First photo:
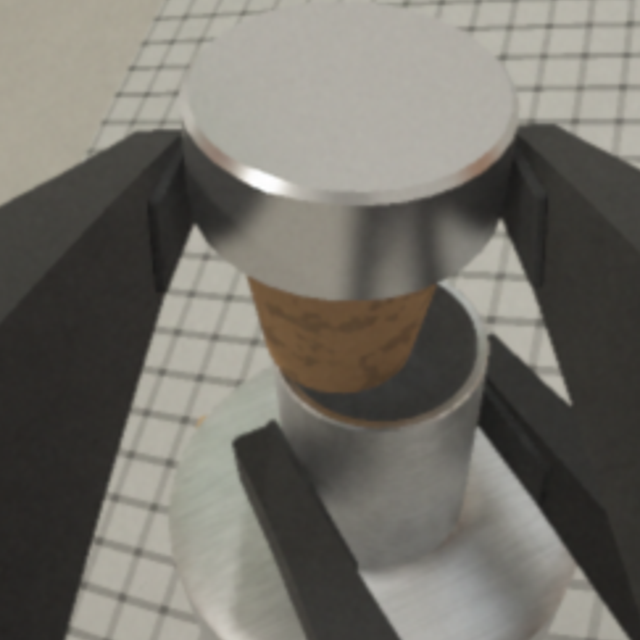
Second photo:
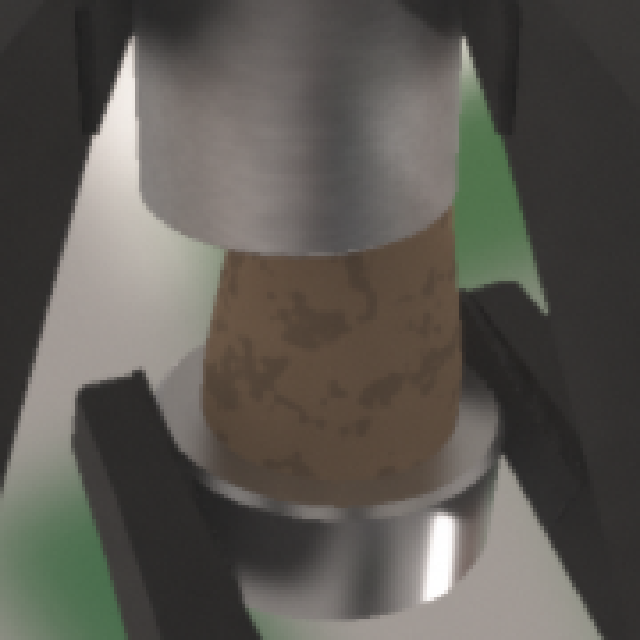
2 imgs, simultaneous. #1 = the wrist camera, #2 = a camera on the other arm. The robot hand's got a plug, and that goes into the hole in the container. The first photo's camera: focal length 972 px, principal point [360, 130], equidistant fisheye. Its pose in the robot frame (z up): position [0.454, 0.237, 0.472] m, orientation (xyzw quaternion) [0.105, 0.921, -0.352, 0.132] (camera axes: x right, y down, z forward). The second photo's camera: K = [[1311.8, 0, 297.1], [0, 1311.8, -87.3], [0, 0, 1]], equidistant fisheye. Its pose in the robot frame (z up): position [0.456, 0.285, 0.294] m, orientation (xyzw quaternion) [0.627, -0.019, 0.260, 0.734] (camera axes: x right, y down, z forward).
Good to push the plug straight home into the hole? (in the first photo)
Not yet. Tilt the plug's back end 3° left, pivoting on its tip. Shift the plug 6.2 mm right and 0.7 mm toward the camera. Then guide it straight in.
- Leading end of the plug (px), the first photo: [339, 334]
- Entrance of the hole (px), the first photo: [380, 340]
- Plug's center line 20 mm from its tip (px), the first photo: [343, 239]
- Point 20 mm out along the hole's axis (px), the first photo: [382, 249]
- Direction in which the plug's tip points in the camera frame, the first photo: [-0.04, 0.79, 0.61]
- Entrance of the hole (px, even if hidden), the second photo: [297, 184]
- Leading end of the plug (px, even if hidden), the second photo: [346, 177]
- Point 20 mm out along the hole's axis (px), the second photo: [297, 347]
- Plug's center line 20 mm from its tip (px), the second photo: [335, 336]
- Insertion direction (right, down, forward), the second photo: [0.00, -0.97, -0.23]
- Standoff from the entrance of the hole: 0.7 mm
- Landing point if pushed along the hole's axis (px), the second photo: [346, 171]
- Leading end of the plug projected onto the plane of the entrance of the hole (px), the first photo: [339, 337]
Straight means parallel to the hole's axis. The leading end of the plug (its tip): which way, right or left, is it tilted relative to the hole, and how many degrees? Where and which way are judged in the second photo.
Right, 3°
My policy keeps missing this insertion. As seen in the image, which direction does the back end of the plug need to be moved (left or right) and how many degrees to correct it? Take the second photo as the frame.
Right, 3 degrees
